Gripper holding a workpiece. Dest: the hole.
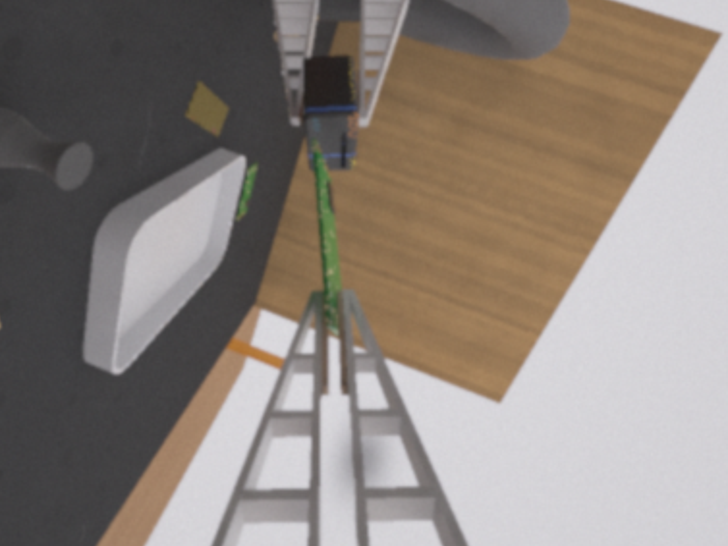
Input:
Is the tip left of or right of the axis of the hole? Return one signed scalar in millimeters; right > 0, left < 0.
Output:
-9.2
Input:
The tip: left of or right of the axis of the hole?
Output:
left
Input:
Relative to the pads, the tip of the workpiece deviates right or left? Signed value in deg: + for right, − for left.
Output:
-3.7
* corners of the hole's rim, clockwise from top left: (341, 131), (346, 131), (345, 167), (340, 167)
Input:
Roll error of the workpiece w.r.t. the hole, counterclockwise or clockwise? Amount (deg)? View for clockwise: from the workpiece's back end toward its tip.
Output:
10.7° counterclockwise
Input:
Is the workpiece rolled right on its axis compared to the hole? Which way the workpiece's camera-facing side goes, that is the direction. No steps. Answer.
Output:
no
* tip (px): (321, 157)
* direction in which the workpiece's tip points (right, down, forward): [-0.08, -0.88, 0.47]
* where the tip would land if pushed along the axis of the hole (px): (320, 132)
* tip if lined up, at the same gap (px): (345, 174)
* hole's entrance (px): (343, 151)
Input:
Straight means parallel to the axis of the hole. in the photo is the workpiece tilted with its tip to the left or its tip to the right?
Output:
left
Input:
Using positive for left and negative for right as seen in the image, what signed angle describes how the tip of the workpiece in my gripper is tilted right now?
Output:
2.4°
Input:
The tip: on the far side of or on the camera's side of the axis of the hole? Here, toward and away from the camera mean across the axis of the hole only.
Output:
camera's side
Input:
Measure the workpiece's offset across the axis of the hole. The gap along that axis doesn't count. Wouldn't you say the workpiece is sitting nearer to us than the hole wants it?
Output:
Yes
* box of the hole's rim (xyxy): [340, 131, 346, 167]
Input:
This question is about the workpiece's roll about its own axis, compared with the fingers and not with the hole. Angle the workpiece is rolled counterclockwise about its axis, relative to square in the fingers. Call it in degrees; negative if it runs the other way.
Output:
+10.7
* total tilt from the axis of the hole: 2.4°
